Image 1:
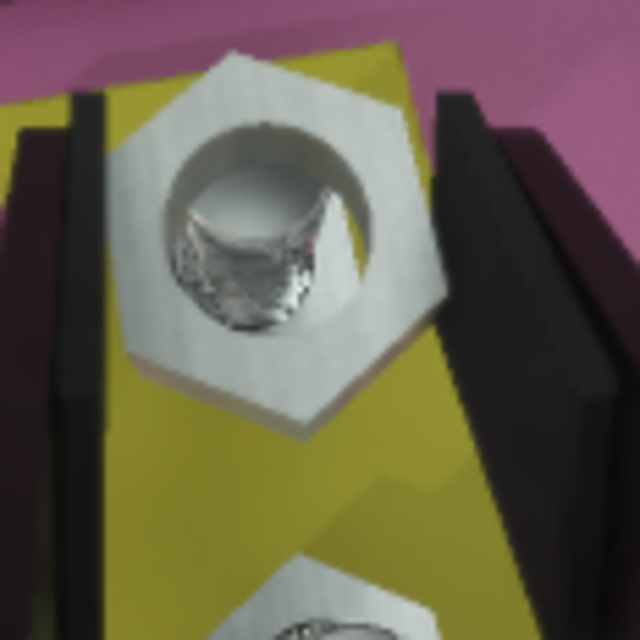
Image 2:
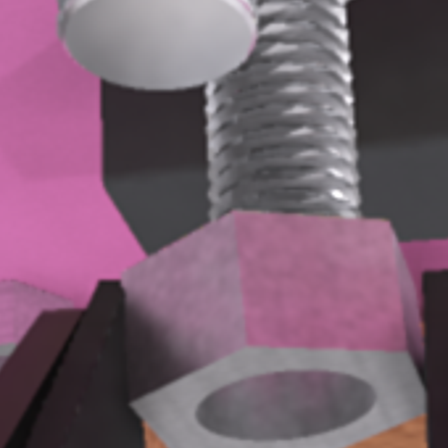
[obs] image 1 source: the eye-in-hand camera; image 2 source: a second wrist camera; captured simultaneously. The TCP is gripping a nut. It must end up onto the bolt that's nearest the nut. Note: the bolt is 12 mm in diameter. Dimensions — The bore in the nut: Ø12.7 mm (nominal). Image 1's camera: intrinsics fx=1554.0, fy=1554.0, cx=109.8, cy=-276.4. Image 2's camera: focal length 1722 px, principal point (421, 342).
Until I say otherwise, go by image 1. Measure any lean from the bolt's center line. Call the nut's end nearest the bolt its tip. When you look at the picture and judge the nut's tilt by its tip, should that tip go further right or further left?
The tip should go further left.

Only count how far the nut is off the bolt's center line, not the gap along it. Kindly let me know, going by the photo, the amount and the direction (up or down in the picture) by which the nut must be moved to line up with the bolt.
Up, 8 mm

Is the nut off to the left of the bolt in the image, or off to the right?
It's off to the right.

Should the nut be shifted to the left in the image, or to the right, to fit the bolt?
It should be shifted to the left.
